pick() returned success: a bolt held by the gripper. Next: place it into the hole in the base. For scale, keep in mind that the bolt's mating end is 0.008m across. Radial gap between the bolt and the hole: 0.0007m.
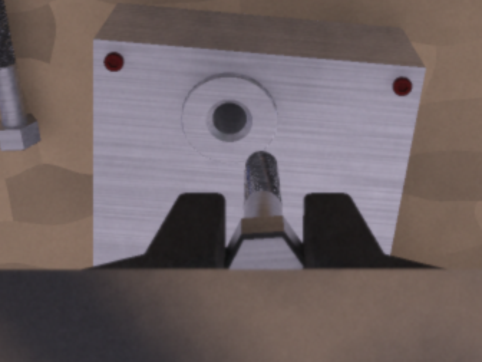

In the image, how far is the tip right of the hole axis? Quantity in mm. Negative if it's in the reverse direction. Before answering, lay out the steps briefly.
Tip at (261, 166), hole at (229, 121)
Gap along the axis ≈ 25.1 mm
Pushed straight in, it lands at (261, 122)
Its miss has a component of 32.0 px right
Scale that way ≈ 3.73 px/mm
Offset = 32.0 / 3.73 = 8.6 mm
Final answer: +8.6

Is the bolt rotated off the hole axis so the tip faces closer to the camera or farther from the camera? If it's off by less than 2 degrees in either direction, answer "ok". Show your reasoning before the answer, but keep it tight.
If it were straight, the bolt would be seen about 28° from end-on
It's seen about 18° from end-on
Its rear end leans 28 - 18 = 10° closer to the camera, so its tip points farther from the camera
Final answer: Farther
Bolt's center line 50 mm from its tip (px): (264, 257)
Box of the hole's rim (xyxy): [211, 105, 246, 136]
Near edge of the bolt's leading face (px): (262, 150)
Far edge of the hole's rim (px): (228, 136)
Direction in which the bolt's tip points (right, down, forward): [-0.02, -0.25, 0.97]
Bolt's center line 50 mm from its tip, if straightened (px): (261, 299)
